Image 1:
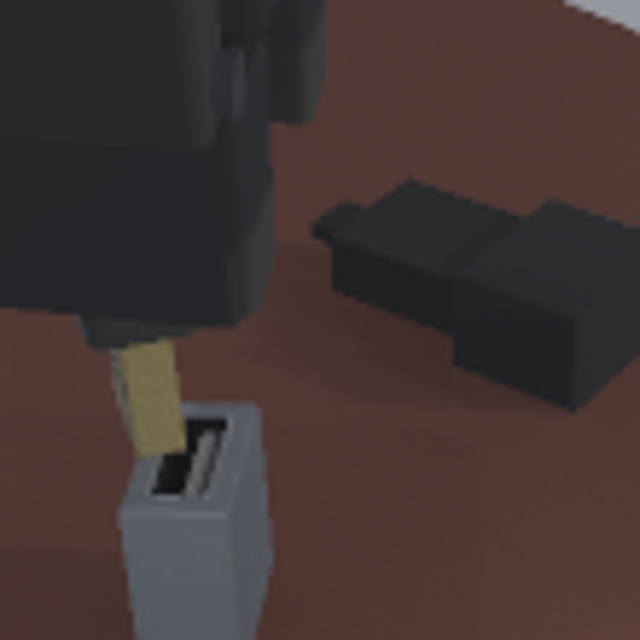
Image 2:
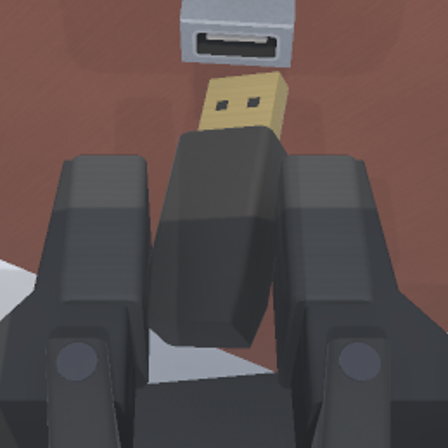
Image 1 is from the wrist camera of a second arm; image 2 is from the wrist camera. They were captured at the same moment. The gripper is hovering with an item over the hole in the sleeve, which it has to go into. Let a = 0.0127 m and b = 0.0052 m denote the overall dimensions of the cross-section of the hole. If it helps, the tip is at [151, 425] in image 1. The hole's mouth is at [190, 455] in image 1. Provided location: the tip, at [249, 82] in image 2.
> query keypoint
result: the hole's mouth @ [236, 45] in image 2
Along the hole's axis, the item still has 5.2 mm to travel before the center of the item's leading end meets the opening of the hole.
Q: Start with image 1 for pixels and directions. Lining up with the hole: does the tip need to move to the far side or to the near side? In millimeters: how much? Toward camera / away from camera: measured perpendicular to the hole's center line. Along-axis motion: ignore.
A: far side, 1.6 mm
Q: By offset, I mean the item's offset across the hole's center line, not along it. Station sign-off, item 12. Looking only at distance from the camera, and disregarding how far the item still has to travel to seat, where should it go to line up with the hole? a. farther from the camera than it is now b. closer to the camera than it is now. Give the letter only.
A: a
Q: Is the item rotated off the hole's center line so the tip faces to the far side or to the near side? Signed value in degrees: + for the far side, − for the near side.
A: -7
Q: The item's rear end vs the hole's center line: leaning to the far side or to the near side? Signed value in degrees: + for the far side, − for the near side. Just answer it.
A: 7
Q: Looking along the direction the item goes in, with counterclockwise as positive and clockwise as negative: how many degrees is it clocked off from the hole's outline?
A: 23°
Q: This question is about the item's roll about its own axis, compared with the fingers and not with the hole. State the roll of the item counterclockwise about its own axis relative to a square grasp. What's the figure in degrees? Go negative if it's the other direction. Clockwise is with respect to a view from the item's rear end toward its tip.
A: 25
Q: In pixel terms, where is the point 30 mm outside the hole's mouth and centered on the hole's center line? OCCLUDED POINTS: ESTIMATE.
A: [159, 177]
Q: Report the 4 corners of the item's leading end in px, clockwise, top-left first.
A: [116, 400], [162, 391], [187, 450], [139, 460]
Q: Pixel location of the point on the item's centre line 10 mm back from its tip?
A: [136, 329]
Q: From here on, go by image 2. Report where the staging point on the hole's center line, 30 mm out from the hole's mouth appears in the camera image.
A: [221, 207]
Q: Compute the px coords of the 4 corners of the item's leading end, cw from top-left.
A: [209, 78], [279, 70], [289, 87], [220, 94]
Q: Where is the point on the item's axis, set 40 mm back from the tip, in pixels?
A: [200, 319]
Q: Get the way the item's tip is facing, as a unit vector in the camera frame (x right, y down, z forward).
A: [0.20, -0.82, 0.53]
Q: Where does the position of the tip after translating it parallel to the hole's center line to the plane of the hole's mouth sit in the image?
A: [250, 57]
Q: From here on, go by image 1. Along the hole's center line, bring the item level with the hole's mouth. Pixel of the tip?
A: [156, 469]
